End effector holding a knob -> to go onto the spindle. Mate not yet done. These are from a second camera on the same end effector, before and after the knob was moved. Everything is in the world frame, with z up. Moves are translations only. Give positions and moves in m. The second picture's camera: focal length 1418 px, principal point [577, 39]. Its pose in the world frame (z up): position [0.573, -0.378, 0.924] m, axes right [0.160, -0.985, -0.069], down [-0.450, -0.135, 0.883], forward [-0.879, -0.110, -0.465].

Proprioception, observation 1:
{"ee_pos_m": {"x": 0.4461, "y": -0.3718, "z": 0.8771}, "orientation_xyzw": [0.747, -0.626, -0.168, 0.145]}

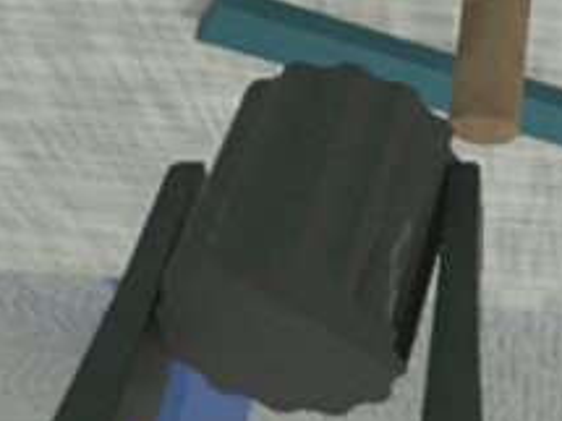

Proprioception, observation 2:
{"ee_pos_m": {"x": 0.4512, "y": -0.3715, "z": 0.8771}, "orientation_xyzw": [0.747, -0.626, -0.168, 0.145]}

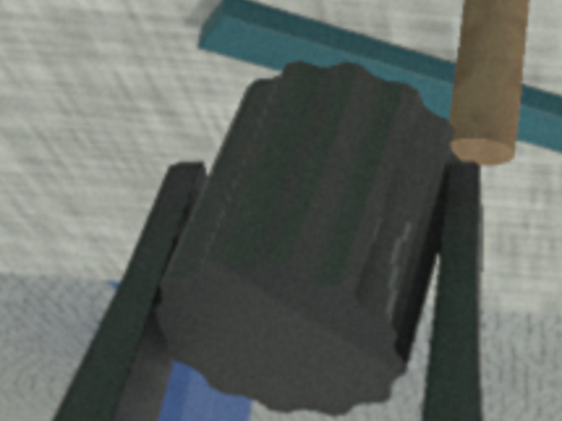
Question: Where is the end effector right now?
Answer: {"x": 0.4512, "y": -0.3715, "z": 0.8771}
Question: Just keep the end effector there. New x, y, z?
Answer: {"x": 0.4512, "y": -0.3715, "z": 0.8771}
